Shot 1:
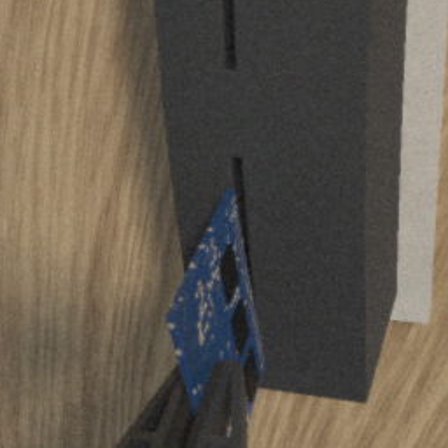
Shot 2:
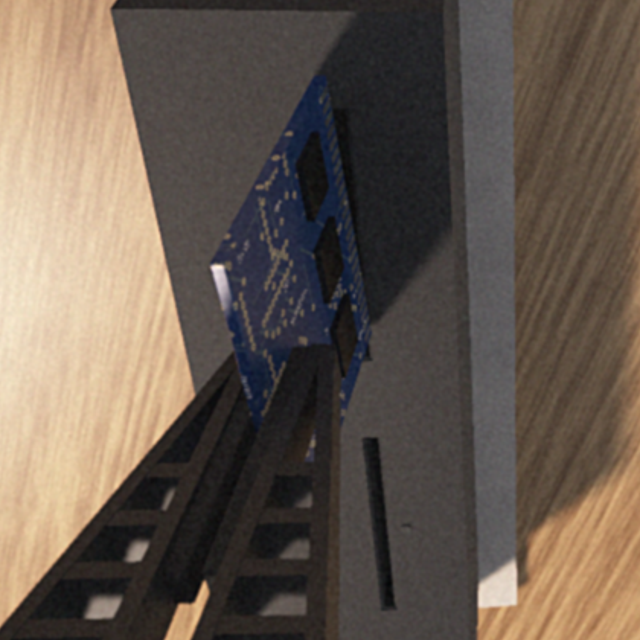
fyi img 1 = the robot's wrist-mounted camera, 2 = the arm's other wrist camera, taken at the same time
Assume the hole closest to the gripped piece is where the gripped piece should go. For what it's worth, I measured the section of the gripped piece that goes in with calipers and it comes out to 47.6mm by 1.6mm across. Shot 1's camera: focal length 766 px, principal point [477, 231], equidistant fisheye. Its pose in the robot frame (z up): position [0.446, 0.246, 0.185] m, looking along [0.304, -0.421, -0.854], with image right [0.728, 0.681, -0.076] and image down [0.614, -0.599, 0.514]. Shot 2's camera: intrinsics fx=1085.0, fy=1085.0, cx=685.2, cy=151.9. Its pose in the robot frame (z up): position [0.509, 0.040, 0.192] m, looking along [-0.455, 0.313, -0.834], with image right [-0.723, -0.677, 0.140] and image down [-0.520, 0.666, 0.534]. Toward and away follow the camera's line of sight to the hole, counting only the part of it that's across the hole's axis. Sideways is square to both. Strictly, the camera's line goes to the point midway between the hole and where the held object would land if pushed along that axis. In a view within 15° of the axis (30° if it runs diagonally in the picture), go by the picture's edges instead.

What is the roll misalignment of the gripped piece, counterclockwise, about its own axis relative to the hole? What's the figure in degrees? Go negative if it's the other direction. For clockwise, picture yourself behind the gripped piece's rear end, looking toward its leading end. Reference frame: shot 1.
4
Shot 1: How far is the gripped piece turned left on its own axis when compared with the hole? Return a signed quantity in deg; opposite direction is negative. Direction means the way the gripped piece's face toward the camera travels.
4
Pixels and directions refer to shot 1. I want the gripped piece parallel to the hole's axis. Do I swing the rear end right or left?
Left
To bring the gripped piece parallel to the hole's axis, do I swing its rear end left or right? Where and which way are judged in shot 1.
Left
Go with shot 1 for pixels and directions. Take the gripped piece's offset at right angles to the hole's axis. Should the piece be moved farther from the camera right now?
No
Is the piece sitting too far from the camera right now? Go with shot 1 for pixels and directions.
Yes
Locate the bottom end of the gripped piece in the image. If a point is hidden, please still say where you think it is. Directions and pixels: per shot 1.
[246, 281]
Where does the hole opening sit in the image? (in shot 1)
[243, 256]
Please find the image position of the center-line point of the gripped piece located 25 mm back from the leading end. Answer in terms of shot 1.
[221, 354]
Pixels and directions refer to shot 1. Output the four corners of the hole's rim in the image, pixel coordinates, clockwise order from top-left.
[230, 158], [240, 159], [257, 341], [249, 339]
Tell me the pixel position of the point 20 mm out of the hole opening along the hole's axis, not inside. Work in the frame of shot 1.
[212, 310]
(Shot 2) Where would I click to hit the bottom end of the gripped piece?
[345, 212]
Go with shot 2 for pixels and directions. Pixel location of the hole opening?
[351, 244]
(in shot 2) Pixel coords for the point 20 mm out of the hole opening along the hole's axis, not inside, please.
[334, 330]
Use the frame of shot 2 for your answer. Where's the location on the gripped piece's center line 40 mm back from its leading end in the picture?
[268, 402]
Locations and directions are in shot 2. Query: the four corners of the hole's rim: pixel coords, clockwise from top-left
[329, 110], [345, 110], [370, 358], [356, 359]
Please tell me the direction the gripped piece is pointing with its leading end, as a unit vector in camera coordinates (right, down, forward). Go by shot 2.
[-0.03, -0.53, 0.85]
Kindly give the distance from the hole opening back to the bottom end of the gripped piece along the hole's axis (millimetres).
0.5 mm
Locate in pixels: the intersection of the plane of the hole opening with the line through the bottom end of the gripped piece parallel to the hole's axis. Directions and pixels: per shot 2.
[345, 210]
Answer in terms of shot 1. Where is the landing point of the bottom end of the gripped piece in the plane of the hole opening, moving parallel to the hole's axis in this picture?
[247, 280]
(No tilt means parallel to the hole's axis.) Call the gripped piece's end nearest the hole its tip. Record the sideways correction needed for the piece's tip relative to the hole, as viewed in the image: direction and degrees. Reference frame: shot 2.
Left, 6°
